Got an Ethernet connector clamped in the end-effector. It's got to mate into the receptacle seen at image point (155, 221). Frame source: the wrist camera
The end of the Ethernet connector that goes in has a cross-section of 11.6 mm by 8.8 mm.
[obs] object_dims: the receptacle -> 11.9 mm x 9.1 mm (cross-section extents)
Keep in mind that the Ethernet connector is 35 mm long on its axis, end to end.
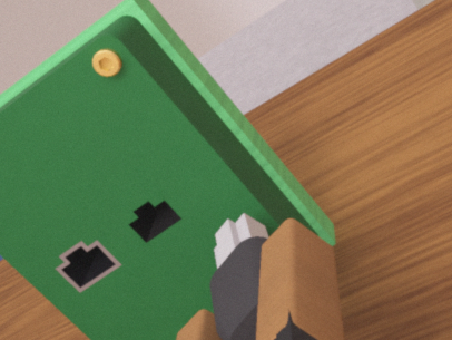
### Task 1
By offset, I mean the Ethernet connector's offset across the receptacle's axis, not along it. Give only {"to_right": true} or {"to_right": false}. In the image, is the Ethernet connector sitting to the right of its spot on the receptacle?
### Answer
{"to_right": true}
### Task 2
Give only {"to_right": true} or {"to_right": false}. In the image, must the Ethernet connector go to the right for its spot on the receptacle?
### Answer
{"to_right": false}
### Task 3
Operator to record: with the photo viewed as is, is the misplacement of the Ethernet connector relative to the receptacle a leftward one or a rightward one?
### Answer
Rightward
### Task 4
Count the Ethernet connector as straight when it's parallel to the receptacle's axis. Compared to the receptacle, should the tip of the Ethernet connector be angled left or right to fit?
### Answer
Right.
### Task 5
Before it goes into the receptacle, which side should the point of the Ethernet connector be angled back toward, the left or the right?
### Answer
It should be angled back toward the right.
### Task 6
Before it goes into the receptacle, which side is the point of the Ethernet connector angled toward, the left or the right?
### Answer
It's angled toward the left.
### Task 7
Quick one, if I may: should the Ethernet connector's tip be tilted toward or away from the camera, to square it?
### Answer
Toward
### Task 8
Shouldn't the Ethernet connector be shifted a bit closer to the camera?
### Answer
No
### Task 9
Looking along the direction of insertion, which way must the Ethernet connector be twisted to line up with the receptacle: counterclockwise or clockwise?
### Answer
clockwise
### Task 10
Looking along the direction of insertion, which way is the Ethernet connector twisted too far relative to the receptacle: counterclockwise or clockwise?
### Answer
counterclockwise
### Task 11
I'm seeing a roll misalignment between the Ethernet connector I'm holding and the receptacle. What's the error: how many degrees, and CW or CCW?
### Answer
14° CCW
